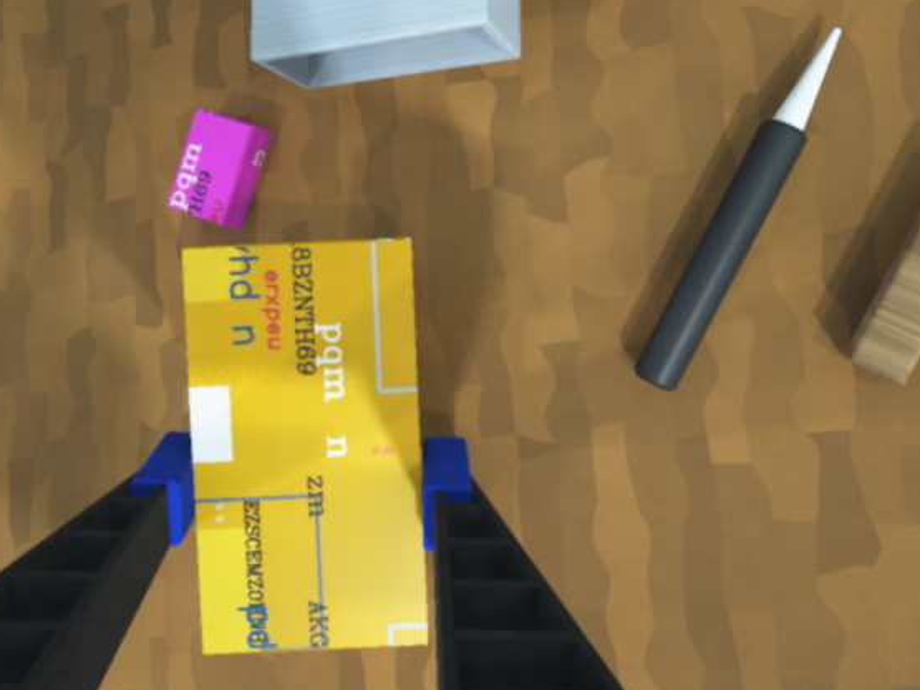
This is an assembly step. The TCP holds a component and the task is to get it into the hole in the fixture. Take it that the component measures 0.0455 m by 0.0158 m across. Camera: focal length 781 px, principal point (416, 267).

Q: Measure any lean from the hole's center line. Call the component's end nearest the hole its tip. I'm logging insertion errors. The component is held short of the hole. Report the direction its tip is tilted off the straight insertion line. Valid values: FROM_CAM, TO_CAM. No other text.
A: TO_CAM

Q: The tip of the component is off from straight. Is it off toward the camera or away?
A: toward

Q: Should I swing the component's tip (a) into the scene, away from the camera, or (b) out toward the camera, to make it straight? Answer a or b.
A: a

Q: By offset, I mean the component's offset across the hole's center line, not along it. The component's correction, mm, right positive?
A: 16.8 mm

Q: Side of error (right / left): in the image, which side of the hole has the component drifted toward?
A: Left

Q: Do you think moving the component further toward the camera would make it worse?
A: No

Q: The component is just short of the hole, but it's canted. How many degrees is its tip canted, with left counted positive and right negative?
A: +3°

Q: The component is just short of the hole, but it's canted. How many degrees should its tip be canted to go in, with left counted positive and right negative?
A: -3°

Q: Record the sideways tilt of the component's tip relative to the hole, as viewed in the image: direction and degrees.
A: Left, 3°
